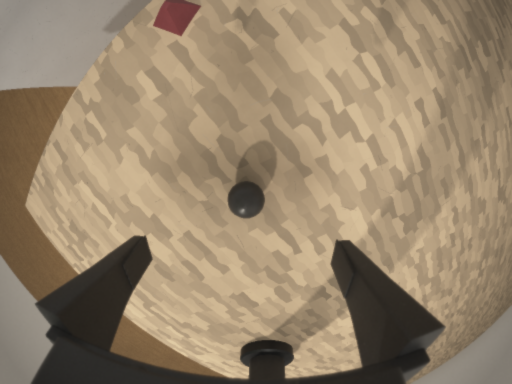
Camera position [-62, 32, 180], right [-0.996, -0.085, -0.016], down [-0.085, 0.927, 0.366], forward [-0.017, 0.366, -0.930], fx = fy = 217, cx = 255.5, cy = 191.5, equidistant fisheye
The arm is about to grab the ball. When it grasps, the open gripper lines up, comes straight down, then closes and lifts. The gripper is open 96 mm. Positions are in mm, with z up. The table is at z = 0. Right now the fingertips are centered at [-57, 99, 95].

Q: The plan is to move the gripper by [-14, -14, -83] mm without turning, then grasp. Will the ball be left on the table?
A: Yes

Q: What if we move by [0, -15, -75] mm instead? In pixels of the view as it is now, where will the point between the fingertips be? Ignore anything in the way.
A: [247, 177]

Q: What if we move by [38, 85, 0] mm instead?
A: [184, 332]

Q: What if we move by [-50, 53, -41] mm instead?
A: [302, 277]

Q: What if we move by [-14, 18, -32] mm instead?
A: [262, 247]

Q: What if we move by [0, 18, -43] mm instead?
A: [242, 236]

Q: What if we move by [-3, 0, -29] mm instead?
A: [246, 224]

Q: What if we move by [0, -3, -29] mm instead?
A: [242, 220]

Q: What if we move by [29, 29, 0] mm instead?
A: [186, 286]
